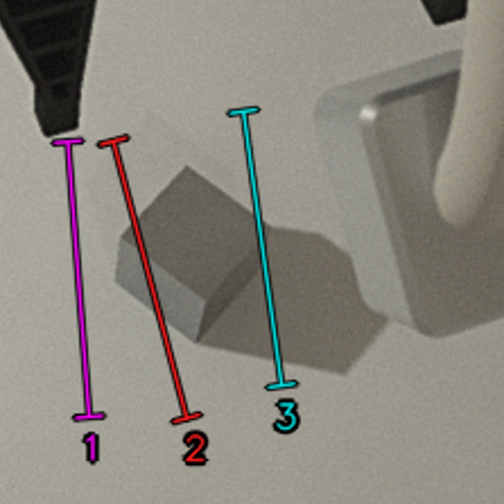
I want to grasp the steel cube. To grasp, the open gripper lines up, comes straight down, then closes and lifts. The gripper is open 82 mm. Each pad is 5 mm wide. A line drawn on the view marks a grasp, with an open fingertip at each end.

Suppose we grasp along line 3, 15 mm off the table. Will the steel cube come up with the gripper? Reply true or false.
false
